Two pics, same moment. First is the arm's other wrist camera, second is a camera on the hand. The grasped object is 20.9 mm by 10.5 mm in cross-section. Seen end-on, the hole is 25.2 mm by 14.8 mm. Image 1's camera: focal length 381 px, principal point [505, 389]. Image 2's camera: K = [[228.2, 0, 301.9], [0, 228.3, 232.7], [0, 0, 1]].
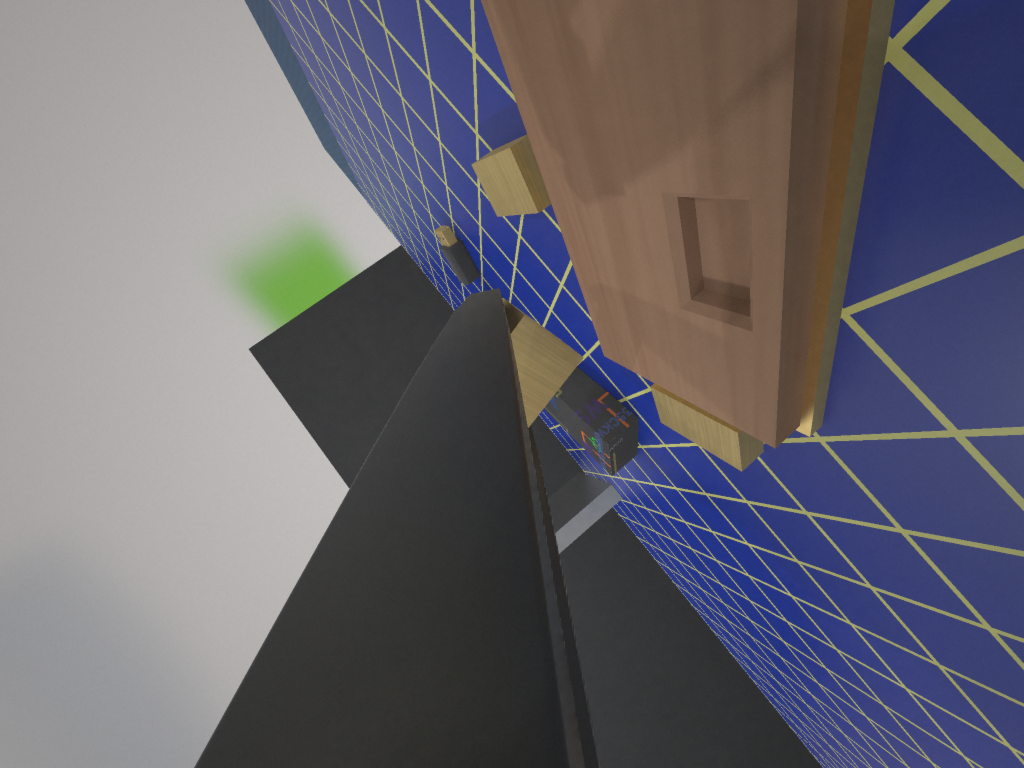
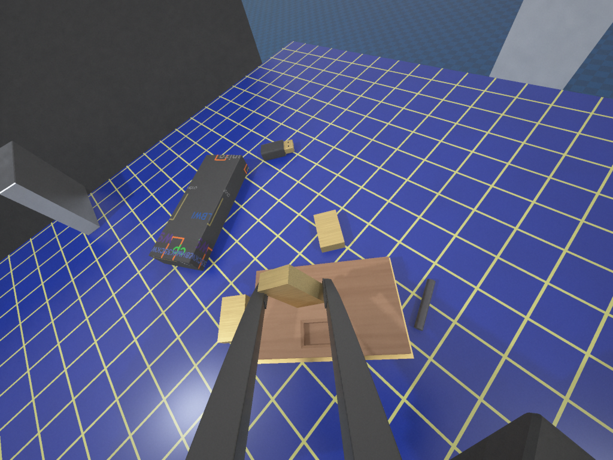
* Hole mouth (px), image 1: [708, 263]
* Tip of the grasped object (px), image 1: [544, 328]
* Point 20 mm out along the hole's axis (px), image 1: [636, 321]
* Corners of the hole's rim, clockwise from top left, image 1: [670, 201], [740, 206], [744, 322], [685, 304]
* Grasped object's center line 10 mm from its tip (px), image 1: [518, 363]
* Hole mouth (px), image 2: [320, 332]
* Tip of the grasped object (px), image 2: [311, 296]
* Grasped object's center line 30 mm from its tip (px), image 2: [278, 281]
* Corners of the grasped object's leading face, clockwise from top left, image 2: [298, 291], [325, 285], [325, 302], [297, 307]
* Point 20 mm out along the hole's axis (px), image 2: [316, 329]
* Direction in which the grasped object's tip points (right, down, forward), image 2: [0.60, 0.46, 0.65]
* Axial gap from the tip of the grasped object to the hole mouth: 31.1 mm
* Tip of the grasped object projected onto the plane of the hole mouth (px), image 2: [318, 307]
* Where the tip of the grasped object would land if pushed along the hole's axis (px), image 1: [644, 252]
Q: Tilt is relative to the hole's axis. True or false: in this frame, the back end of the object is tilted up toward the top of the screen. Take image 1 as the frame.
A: False
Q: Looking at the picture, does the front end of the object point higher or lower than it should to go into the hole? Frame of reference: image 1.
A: higher
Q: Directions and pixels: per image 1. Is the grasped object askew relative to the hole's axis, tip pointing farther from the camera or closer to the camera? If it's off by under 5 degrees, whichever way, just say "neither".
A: Closer
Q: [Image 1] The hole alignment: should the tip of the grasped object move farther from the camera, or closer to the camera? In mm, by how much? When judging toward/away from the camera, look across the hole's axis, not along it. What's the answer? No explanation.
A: Closer, 13.7 mm
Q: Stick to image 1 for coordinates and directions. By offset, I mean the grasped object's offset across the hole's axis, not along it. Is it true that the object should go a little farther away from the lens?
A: No
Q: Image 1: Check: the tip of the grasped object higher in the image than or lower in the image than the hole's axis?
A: Higher
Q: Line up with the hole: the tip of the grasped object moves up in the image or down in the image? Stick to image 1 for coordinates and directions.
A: Down
